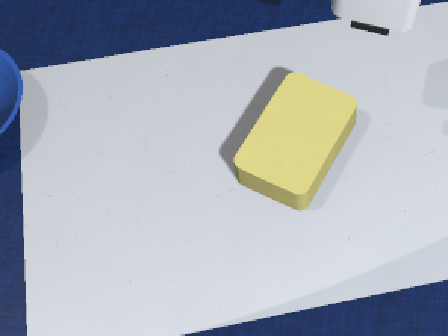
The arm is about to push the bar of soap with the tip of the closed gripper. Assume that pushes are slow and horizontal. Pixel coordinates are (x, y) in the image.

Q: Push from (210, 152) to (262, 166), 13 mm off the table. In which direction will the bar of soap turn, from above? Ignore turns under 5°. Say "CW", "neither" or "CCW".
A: CCW
